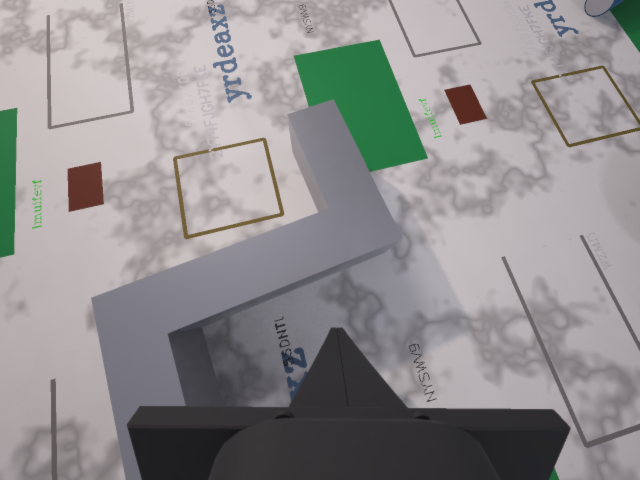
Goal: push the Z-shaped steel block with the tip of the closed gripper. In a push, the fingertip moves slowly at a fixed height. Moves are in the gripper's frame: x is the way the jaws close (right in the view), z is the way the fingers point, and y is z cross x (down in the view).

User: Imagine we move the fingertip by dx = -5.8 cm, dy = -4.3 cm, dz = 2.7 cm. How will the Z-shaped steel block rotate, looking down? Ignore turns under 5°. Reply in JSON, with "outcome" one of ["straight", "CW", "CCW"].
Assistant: {"outcome": "CCW"}

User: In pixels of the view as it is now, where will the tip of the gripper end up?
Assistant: (218, 223)

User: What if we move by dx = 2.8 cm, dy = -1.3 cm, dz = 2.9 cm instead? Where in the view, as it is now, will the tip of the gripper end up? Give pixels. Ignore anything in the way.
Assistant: (385, 280)

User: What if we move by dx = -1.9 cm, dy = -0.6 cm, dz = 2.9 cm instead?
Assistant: (298, 291)
